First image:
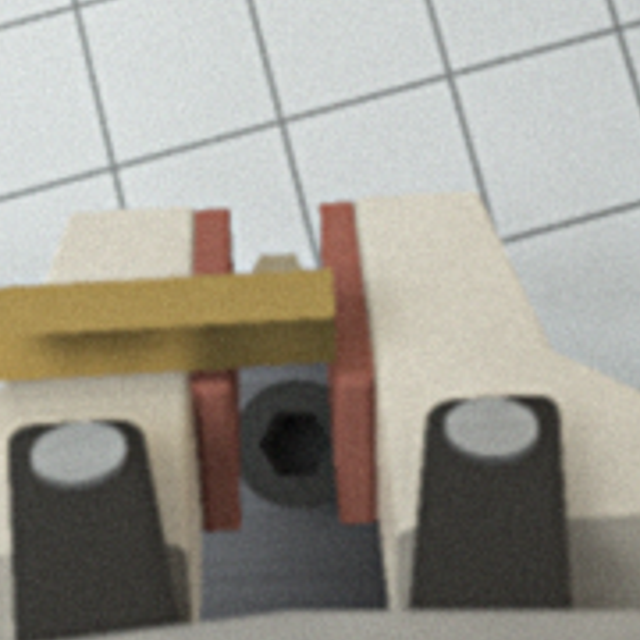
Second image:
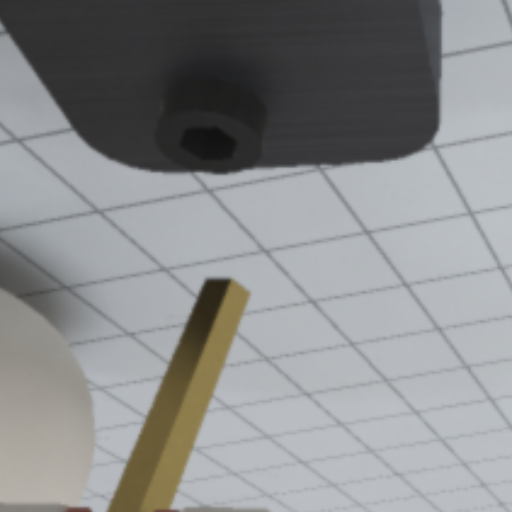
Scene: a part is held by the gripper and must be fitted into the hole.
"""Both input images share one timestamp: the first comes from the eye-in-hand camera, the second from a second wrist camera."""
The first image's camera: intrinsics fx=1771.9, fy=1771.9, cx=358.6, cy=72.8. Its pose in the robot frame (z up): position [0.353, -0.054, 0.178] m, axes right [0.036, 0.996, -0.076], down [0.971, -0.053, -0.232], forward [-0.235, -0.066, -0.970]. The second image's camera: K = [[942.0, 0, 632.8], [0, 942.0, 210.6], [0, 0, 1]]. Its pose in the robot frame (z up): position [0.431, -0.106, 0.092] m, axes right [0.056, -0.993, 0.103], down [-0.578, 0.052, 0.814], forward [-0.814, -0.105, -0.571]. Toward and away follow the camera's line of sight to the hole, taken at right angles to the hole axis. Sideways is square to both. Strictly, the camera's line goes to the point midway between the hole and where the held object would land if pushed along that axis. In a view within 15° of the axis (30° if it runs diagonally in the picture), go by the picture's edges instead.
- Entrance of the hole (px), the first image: (295, 443)
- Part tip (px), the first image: (278, 284)
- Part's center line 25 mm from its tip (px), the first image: (279, 298)
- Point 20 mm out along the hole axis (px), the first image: (265, 435)
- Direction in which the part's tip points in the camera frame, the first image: [-0.05, 0.08, 1.00]
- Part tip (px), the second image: (226, 289)
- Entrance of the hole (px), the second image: (209, 144)
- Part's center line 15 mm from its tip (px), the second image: (180, 403)
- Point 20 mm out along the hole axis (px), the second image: (177, 302)
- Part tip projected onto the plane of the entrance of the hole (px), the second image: (239, 209)
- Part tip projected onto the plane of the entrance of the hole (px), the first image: (293, 299)

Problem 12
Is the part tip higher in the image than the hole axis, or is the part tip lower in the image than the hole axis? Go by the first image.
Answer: Higher

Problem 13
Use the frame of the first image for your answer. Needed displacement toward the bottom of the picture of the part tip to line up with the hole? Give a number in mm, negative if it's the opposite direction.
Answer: 12.4

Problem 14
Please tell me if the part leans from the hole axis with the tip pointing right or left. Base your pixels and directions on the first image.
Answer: Left

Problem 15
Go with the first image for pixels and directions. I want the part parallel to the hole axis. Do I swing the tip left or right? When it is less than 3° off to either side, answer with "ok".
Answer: Right

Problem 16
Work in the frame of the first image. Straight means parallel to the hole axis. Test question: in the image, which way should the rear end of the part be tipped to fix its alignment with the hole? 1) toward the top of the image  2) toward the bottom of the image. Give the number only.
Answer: 1
